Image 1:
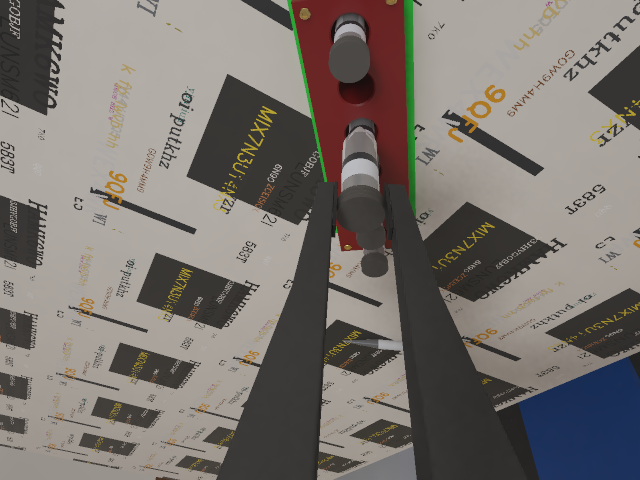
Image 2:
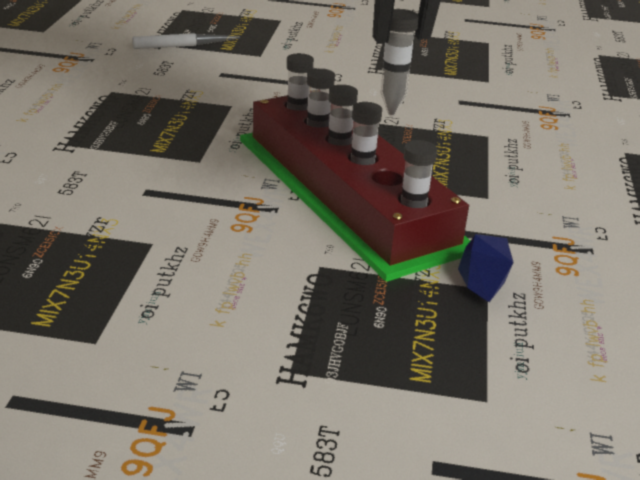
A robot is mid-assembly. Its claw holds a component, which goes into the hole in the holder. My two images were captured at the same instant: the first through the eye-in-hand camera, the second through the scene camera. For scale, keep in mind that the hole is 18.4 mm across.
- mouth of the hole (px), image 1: (356, 88)
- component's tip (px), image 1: (359, 130)
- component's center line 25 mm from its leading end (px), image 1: (359, 162)
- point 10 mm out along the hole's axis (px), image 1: (356, 97)
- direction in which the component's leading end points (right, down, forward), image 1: [0.06, -0.72, 0.69]
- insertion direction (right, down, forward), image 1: [0.06, -0.72, 0.70]
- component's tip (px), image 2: (391, 115)
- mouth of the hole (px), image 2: (387, 177)
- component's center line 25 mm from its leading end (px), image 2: (395, 72)
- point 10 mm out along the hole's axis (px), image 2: (389, 161)
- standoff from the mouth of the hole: 3.91 cm
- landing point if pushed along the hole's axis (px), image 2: (384, 176)
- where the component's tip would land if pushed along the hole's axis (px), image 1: (359, 90)

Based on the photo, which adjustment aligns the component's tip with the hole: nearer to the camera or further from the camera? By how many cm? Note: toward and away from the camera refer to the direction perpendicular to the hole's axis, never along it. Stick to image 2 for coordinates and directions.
nearer, 0.02 cm

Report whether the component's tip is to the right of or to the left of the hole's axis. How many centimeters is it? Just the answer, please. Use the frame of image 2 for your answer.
left, 0.17 cm

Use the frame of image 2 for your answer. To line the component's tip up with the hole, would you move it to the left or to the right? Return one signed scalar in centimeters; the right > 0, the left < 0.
0.17
